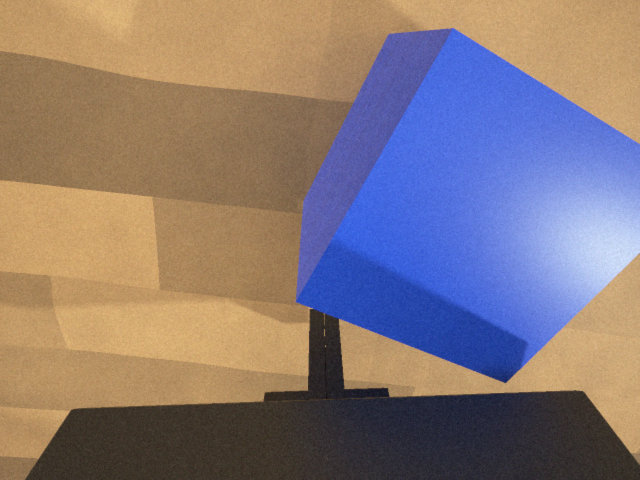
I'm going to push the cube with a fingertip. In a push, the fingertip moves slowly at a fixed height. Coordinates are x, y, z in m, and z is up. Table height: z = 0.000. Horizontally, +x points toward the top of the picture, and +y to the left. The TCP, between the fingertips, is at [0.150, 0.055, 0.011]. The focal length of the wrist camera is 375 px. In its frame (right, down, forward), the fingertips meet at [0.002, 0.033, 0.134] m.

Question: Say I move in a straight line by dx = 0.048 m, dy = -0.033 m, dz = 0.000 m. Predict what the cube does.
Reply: It slides, and turns counterclockwise by about 30° (seen from above).
